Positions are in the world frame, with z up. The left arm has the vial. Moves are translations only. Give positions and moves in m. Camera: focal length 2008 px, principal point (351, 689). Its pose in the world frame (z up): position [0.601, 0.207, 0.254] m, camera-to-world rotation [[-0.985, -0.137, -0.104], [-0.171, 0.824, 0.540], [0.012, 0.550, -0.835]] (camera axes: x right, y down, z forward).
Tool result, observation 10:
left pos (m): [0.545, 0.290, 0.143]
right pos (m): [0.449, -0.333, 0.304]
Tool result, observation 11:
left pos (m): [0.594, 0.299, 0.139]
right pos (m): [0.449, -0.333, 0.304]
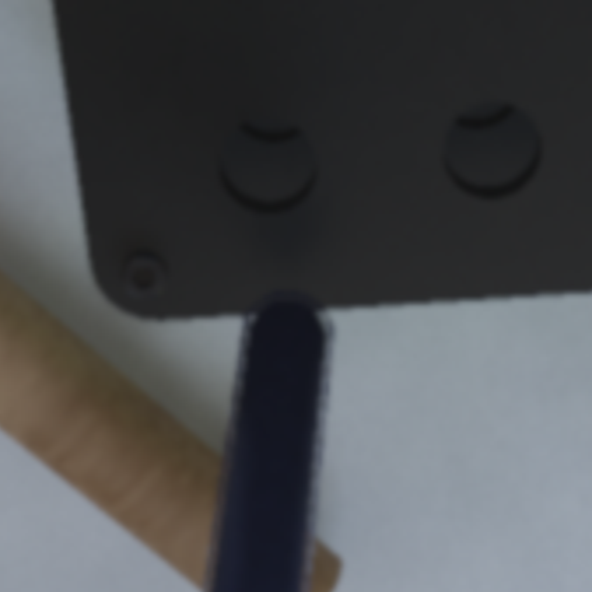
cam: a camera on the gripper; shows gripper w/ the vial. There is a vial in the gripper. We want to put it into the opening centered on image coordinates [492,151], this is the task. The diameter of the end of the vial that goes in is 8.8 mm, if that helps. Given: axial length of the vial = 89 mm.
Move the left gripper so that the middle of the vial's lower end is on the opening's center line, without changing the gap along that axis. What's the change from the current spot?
[-0.017, -0.016, 0.000]
